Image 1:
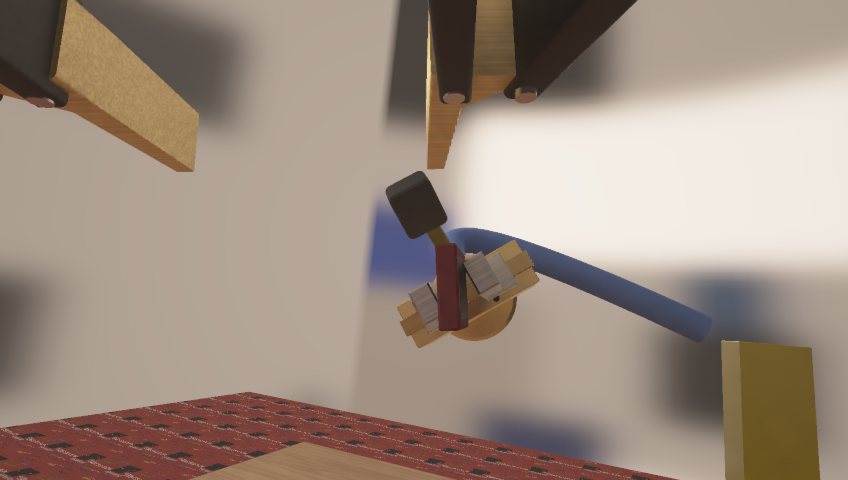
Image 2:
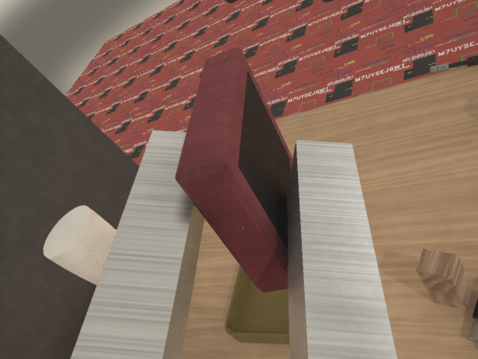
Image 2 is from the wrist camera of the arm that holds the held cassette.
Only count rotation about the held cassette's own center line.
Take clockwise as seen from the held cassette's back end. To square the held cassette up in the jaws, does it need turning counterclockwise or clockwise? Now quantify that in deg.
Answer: Clockwise, 26°

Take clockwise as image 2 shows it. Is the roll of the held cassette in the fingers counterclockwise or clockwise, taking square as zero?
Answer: Counterclockwise
